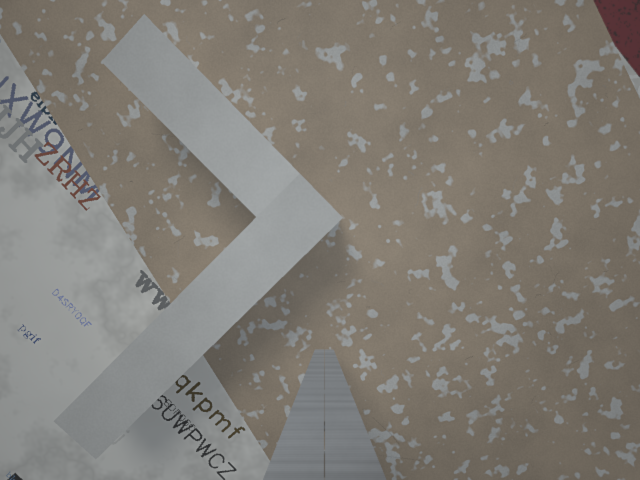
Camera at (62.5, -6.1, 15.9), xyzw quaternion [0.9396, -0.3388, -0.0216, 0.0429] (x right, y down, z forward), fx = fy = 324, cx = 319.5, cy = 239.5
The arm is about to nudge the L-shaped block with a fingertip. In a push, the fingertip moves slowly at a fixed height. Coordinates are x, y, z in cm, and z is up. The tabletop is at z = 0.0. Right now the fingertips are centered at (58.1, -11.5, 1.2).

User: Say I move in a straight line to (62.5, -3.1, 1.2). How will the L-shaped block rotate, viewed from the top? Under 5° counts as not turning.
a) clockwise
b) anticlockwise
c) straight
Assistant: b

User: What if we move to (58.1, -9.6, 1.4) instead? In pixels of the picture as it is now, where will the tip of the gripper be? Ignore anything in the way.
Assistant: (298, 327)

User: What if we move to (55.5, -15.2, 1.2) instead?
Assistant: (331, 444)

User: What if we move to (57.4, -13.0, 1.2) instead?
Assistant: (332, 388)
